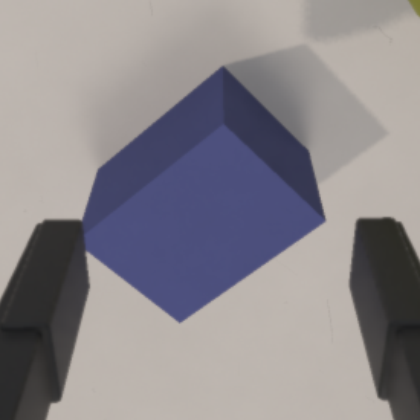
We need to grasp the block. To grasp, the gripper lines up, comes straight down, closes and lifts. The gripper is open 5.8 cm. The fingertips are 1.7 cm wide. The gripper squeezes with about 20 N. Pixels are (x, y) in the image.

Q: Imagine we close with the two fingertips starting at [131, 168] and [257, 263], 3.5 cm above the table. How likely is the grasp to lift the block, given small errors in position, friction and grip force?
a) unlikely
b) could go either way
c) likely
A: c
